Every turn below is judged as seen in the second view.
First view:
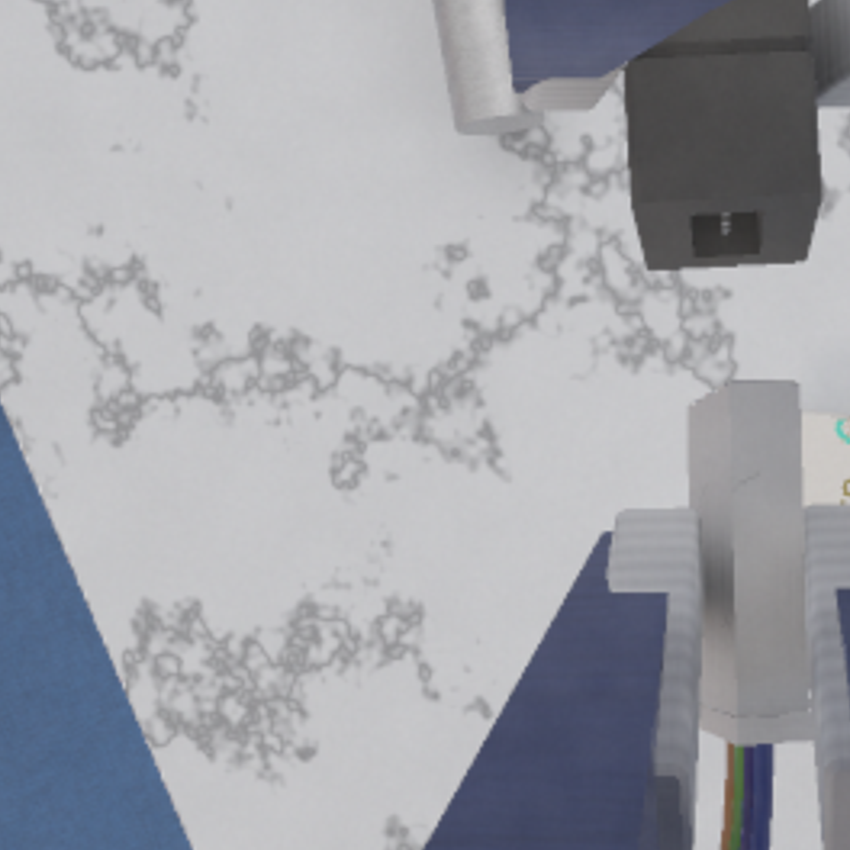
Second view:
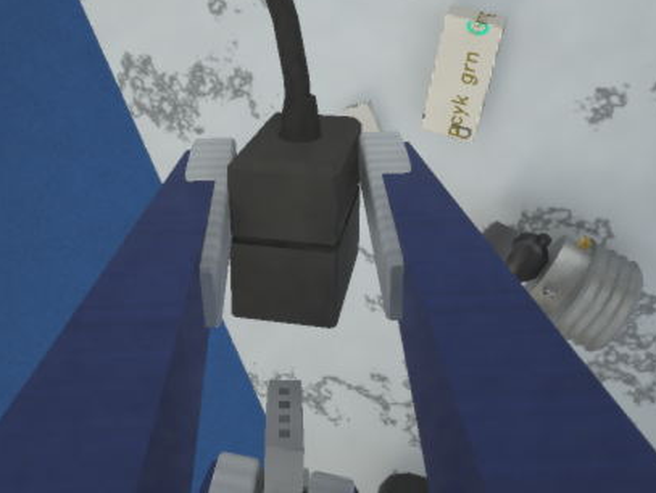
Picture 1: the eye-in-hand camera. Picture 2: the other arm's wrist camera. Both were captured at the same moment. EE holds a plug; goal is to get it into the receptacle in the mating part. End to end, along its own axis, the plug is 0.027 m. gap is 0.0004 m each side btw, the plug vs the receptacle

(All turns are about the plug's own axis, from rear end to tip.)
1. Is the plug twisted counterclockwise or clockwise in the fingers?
counterclockwise
